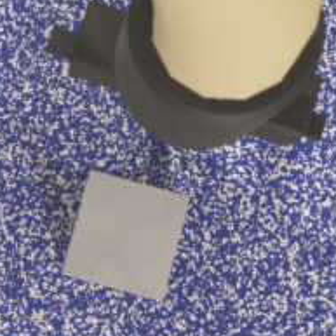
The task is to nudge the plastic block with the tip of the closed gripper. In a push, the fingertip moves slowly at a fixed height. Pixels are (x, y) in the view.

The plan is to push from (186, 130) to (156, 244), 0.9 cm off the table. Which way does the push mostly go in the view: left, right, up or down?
down

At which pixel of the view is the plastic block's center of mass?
(122, 237)

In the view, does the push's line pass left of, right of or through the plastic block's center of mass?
Right of it

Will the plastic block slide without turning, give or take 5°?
No
